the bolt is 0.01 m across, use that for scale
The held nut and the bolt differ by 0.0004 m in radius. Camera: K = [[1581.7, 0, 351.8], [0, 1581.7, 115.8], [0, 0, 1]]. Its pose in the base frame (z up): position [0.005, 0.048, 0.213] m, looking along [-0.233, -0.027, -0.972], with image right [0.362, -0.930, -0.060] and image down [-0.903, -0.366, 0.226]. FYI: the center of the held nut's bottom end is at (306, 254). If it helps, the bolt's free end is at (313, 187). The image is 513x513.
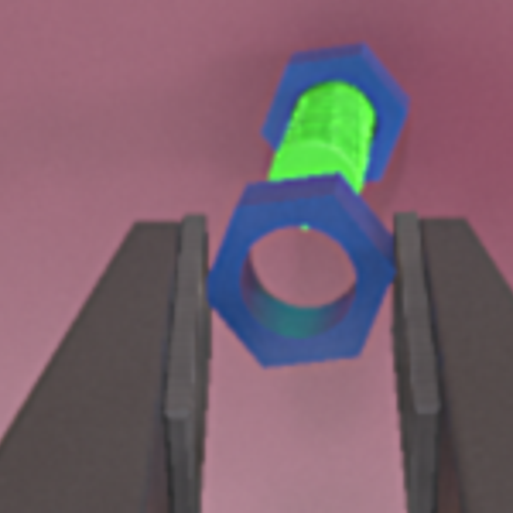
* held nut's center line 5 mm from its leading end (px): (301, 270)
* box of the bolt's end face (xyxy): [268, 142, 359, 230]
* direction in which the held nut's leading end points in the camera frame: [0.07, -0.23, 0.97]
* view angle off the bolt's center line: 16°
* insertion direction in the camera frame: [0.06, -0.23, 0.97]
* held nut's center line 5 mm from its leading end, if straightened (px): (301, 270)
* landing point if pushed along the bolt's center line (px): (316, 218)
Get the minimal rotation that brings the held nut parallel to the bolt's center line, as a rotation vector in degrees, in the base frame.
[0, 0, 0]
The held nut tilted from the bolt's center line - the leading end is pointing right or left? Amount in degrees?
0°
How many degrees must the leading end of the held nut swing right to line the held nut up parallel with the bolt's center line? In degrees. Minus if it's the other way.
0
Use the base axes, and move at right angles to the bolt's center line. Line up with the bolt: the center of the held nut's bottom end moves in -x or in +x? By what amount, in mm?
+x, 3 mm
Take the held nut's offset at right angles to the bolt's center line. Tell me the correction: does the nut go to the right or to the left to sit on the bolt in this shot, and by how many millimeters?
To the left, 1 millimeter
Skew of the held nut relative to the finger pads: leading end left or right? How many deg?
right, 6°
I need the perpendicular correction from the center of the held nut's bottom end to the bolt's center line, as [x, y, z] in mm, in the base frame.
[3.1, 1.5, 0.0]
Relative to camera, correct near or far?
Near
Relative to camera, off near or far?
Far
